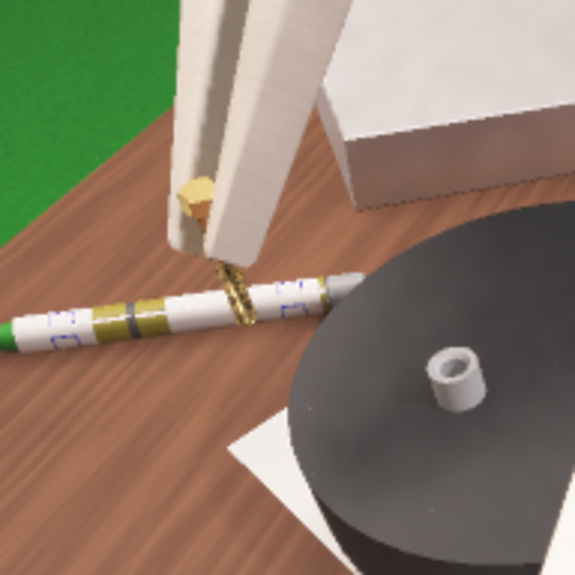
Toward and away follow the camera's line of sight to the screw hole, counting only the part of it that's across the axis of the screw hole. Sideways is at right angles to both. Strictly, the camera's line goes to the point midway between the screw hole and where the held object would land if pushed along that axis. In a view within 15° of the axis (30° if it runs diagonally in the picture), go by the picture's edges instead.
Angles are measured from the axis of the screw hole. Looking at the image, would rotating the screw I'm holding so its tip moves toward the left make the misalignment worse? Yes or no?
Yes
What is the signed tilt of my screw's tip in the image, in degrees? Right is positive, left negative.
-4°
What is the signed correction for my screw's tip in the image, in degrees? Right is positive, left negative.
4°
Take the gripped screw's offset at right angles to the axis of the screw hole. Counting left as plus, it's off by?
32.3 mm
